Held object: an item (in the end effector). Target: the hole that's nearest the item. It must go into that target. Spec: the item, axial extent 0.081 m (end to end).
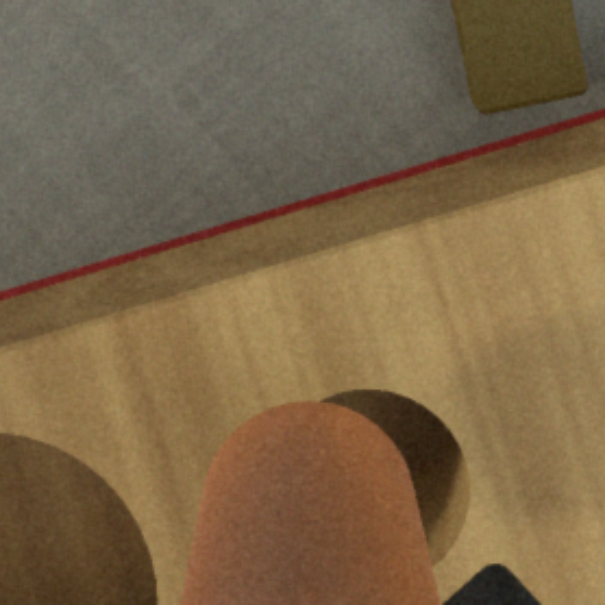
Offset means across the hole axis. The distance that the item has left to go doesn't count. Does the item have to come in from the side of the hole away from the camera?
No
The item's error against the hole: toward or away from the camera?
Toward
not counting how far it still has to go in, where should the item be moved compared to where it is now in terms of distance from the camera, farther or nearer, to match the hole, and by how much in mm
farther, 4 mm
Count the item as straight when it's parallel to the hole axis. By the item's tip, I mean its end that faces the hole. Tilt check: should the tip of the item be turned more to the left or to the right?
right
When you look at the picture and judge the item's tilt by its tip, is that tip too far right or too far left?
The tip is too far left.
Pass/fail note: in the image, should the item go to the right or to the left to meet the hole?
To the right
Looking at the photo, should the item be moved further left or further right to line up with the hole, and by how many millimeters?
Further right, 7 mm
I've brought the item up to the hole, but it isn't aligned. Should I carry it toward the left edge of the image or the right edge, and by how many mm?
The right edge, 7 mm
